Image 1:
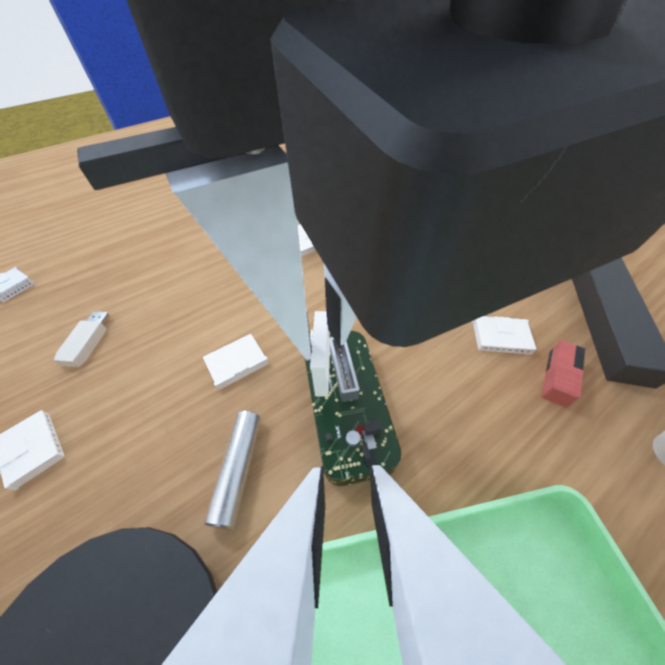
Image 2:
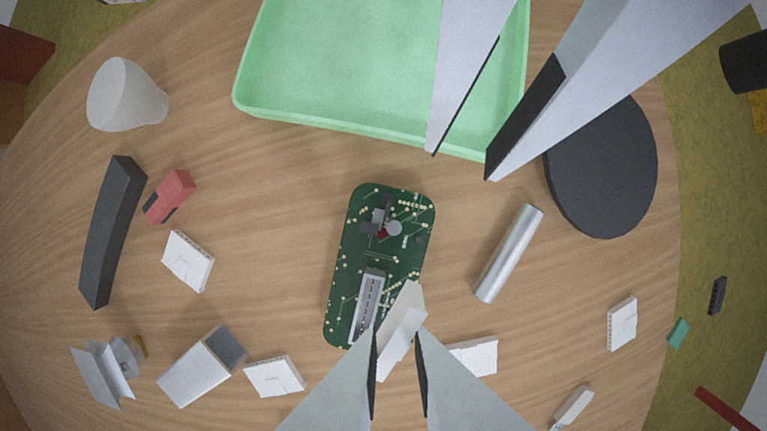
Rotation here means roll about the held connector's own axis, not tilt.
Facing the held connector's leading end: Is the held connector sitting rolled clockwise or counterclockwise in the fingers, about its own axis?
counterclockwise

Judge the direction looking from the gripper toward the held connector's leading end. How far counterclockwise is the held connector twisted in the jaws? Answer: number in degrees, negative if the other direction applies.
-28

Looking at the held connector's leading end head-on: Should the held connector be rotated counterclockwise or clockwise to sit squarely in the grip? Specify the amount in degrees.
28° clockwise

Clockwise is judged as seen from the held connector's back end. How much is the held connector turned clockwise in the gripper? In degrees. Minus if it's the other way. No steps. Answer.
28
